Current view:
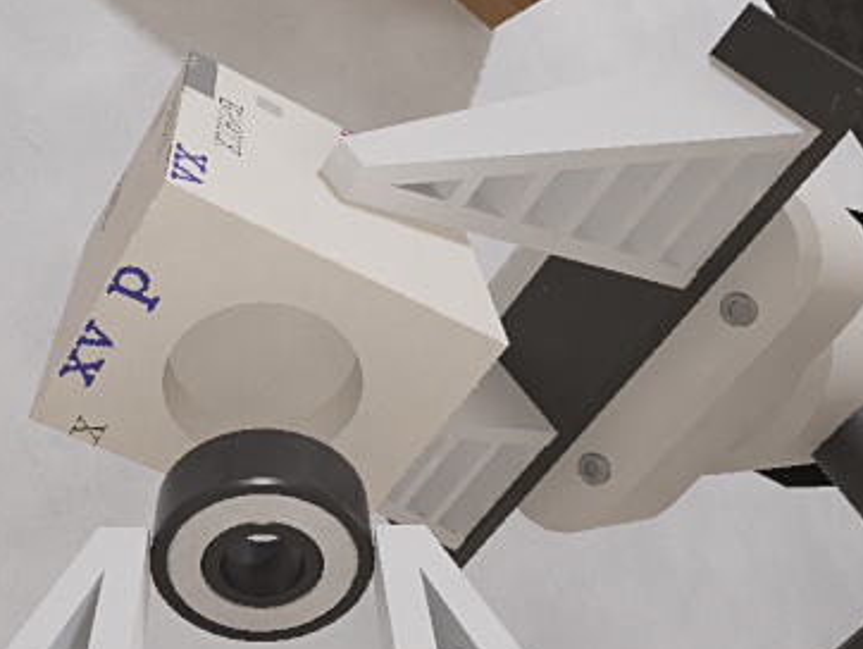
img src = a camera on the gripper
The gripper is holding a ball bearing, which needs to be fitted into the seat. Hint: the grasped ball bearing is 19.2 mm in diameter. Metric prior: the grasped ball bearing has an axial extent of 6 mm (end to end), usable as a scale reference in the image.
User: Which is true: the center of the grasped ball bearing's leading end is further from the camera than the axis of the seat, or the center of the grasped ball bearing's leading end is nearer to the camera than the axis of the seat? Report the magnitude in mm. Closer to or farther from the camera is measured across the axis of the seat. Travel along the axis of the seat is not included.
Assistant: Further, 6.1 mm
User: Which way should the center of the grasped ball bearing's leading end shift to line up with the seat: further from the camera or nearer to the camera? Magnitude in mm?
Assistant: Nearer, 6.1 mm
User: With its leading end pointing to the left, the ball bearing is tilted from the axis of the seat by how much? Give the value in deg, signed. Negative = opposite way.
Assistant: 0
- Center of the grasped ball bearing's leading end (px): (262, 511)
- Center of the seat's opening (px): (262, 386)
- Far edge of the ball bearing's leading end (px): (262, 586)
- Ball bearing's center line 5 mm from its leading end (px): (262, 555)
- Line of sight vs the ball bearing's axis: 46°
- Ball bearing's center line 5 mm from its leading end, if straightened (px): (262, 555)
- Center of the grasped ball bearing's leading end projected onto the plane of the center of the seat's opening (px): (262, 434)
